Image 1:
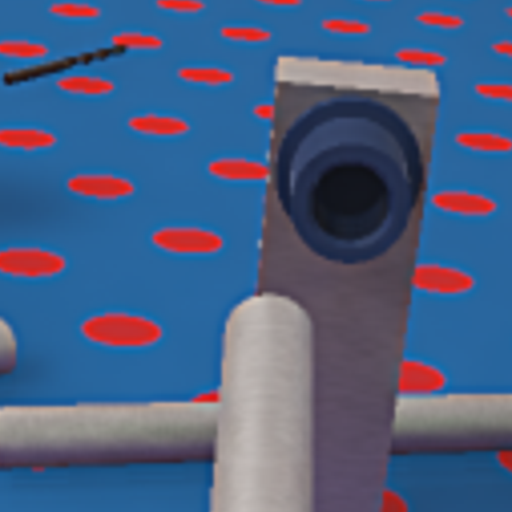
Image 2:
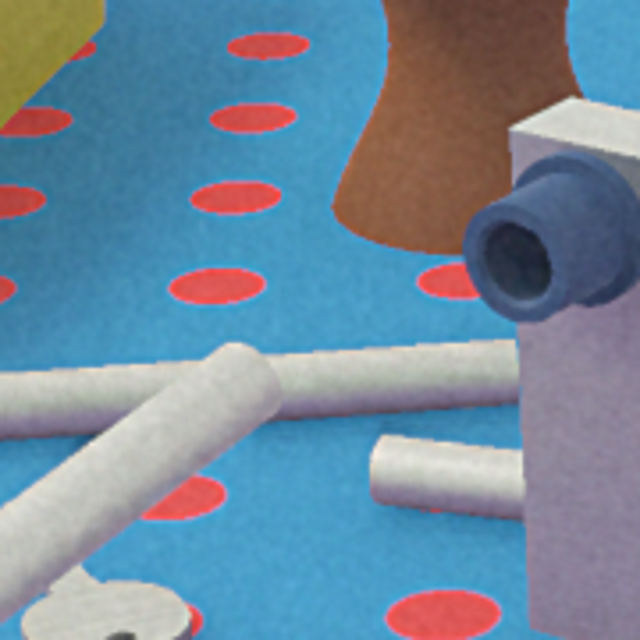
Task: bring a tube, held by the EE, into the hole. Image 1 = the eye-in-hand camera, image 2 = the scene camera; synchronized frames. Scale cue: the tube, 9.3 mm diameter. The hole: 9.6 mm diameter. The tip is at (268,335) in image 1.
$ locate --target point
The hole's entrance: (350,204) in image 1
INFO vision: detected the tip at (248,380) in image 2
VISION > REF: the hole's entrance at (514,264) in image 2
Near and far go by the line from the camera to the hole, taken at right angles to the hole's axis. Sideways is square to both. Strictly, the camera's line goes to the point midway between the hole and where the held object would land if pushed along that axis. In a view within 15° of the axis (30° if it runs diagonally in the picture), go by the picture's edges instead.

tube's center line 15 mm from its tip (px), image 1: (265,411)
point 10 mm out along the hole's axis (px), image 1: (352,231)
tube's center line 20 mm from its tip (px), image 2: (131,468)
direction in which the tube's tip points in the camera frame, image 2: [0.49, -0.48, 0.73]
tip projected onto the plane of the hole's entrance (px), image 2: (452,270)
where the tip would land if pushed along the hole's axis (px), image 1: (274,220)
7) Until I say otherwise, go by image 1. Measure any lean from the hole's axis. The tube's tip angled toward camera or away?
toward
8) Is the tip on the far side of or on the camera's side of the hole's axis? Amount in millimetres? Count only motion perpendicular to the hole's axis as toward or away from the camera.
1.7 mm to the far side
